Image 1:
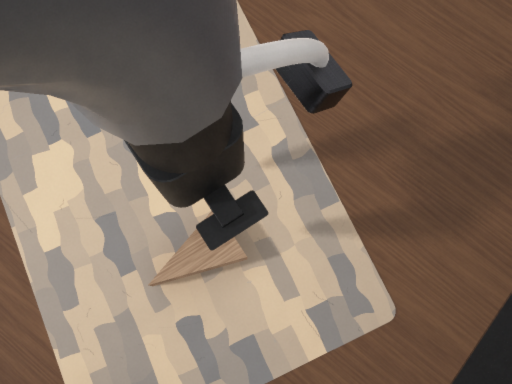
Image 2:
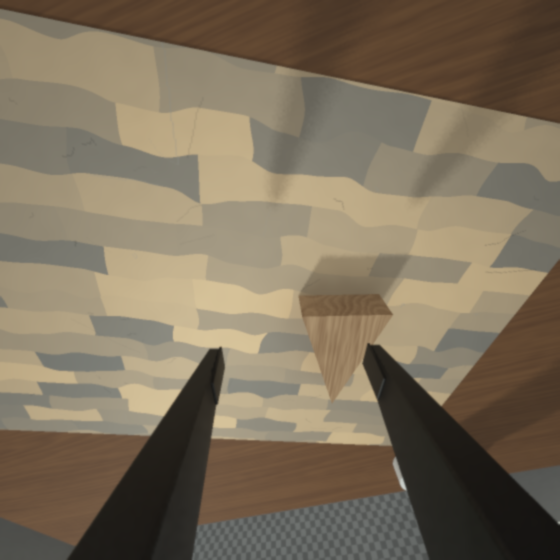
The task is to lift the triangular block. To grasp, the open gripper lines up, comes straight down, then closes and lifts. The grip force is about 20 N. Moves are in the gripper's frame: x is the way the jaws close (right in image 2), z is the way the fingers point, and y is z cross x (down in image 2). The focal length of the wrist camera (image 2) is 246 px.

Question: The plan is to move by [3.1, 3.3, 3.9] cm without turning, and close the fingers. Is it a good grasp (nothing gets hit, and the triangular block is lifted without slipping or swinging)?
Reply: Yes

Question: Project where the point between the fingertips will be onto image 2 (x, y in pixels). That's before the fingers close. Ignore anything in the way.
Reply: [334, 343]
